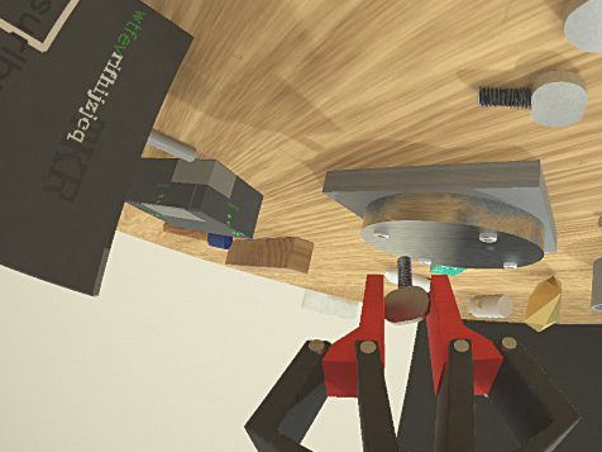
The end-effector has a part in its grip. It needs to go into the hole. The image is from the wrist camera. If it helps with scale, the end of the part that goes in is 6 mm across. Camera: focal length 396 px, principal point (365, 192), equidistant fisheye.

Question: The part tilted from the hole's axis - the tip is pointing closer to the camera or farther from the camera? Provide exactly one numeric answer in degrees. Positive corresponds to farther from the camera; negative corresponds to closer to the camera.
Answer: 18
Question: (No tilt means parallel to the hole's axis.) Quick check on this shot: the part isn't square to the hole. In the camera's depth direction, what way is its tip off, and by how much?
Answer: Away from the camera, 18°
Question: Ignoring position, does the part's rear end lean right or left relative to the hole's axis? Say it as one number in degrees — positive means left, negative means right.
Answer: -12
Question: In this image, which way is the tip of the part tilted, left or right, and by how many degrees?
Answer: Left, 12 degrees
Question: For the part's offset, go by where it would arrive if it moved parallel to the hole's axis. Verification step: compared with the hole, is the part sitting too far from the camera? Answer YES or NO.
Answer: NO
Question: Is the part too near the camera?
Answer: Yes
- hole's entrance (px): (489, 247)
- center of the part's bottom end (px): (404, 259)
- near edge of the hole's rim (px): (490, 246)
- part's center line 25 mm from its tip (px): (406, 317)
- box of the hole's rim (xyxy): [481, 245, 496, 249]
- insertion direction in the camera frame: [0.18, -0.93, 0.33]
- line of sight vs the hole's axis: 76 degrees
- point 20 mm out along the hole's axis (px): (483, 295)
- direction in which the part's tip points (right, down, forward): [0.02, -0.78, 0.62]
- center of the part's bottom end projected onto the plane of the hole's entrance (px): (408, 234)
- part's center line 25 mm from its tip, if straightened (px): (393, 320)
